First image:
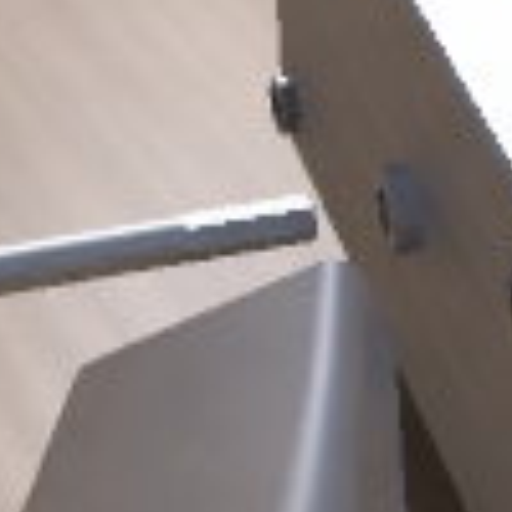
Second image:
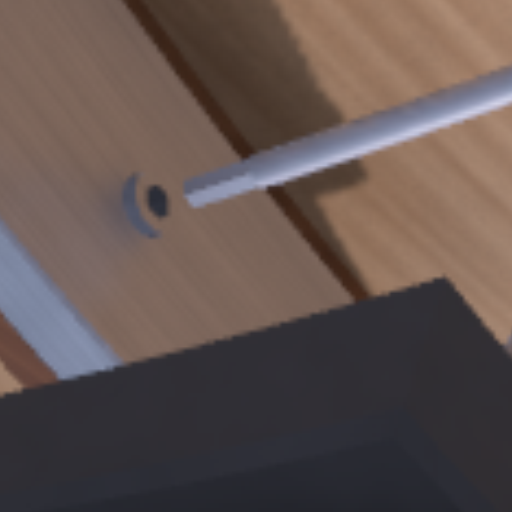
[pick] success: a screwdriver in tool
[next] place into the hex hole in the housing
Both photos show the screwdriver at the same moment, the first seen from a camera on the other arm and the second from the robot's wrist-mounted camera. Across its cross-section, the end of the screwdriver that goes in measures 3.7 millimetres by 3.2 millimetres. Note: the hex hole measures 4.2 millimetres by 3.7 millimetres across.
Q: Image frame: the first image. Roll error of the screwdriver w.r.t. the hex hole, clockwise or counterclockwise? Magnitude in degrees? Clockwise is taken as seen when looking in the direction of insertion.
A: Hard to tell from this view: probably between 14° clockwise and 29° counterclockwise. A closer look or another angle would help.
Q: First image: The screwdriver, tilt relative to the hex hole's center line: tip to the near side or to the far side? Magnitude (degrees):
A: 0°
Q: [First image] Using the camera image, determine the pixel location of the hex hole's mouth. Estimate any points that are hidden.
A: (383, 211)
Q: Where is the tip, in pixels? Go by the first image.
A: (312, 217)
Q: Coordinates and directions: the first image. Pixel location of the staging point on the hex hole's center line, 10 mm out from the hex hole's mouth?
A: (257, 233)
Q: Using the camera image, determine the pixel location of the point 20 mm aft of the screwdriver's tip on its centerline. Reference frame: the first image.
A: (55, 261)
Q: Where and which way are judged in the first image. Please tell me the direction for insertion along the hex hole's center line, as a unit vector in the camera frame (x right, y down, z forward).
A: [0.96, -0.15, 0.22]
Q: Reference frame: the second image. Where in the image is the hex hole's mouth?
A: (158, 201)
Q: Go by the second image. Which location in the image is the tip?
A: (192, 193)
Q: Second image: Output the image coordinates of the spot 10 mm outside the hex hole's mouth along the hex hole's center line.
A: (223, 180)
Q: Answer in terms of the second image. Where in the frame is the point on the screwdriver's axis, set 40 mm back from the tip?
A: (486, 92)
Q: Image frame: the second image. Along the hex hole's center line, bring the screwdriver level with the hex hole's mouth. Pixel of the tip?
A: (156, 204)
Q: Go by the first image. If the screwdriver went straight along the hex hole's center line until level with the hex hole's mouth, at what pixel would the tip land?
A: (383, 205)
